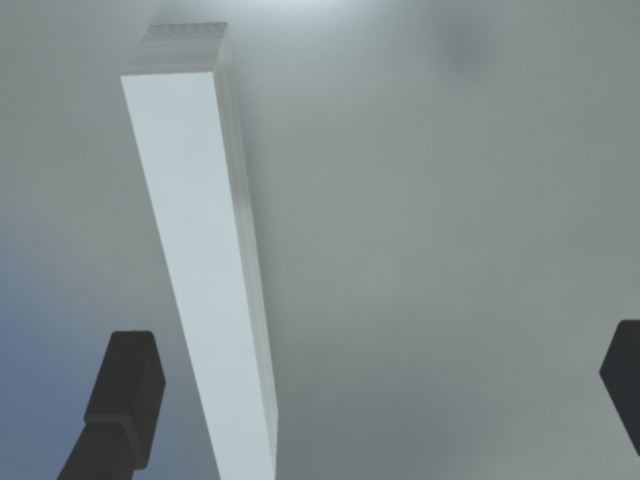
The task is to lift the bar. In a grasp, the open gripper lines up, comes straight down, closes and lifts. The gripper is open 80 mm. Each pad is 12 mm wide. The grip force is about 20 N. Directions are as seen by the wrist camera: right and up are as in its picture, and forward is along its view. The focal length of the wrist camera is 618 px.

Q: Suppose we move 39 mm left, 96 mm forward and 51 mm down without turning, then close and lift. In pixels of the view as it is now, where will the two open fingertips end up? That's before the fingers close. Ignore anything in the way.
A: (119, 455) and (358, 450)

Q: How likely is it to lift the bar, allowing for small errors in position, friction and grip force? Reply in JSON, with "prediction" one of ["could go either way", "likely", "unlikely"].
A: {"prediction": "likely"}

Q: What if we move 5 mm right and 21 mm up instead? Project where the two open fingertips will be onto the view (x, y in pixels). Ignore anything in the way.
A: (191, 238) and (637, 228)

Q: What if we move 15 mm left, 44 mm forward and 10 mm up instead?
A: (148, 282) and (467, 275)
